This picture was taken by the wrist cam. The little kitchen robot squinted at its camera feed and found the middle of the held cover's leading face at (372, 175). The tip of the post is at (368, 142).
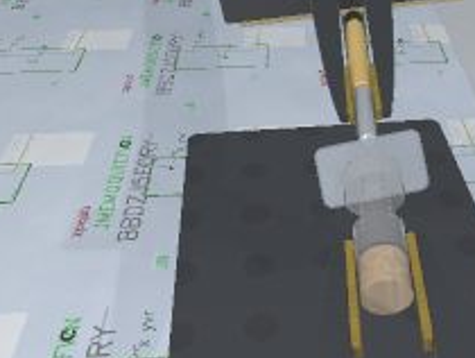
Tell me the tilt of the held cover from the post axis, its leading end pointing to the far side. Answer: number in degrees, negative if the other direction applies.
0
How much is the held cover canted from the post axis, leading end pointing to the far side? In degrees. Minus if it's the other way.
0
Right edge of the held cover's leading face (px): (401, 171)
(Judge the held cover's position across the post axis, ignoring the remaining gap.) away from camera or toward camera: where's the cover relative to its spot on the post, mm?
toward camera, 9 mm
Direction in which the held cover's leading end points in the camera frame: [-0.06, -0.59, 0.81]
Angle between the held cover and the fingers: 0°
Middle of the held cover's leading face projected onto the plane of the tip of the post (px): (365, 120)
